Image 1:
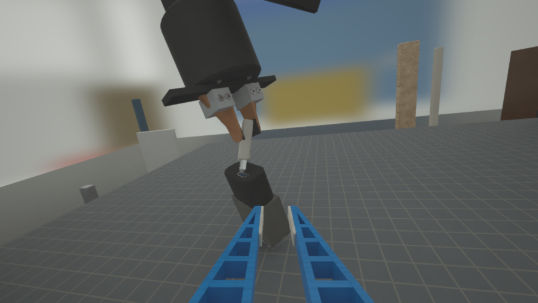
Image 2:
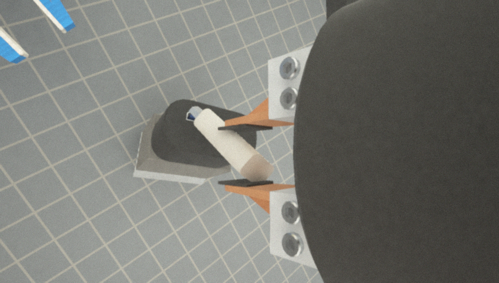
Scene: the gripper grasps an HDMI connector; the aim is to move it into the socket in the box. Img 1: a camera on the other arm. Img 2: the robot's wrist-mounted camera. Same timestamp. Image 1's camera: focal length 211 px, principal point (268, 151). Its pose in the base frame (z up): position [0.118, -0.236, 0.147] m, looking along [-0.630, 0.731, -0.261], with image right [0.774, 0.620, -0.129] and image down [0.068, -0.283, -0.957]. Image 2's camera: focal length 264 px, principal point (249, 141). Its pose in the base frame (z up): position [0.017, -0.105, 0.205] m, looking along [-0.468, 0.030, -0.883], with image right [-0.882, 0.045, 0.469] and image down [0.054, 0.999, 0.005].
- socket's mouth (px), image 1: (242, 174)
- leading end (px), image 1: (242, 170)
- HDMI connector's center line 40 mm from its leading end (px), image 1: (246, 129)
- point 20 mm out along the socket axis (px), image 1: (234, 155)
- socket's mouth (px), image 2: (201, 117)
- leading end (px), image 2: (201, 115)
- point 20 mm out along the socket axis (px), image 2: (217, 104)
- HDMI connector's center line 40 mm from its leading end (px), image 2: (247, 160)
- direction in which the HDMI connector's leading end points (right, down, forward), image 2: [-0.56, -0.49, 0.67]
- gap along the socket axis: 4.6 mm
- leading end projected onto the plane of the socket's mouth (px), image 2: (198, 118)
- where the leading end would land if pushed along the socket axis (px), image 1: (243, 174)
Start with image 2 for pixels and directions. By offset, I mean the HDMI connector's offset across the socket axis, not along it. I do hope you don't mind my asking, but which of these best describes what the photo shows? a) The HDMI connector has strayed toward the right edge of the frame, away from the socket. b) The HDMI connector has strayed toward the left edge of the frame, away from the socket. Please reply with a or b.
b
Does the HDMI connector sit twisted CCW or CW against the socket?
It sits twisted 21.5° CW.
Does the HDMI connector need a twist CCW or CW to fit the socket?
It needs a 21.5° twist CCW.
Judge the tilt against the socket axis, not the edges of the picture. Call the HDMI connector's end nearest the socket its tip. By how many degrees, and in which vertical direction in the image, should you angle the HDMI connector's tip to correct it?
39.8° down
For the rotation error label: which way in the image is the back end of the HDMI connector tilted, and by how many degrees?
Right, 12.9°
